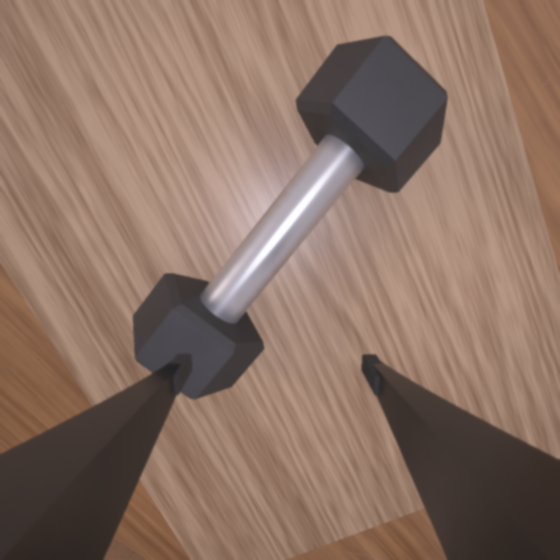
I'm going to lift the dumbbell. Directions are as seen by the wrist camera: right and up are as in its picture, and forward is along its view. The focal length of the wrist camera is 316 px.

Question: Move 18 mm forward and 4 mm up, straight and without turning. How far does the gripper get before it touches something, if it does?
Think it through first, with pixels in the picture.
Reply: Path of the gripper's tip: [276, 362] to [277, 344]
Height above the table: 68 mm to 50 mm
After 11 mm, a finger hits the dumbbell at [198, 357].
Answer: About 11 mm

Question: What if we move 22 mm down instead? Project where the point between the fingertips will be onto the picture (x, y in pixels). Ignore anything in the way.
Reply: [276, 414]

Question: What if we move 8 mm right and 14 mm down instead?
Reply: [297, 396]

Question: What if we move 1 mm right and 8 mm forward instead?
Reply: [279, 357]

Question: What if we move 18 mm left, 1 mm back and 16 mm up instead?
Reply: [233, 323]
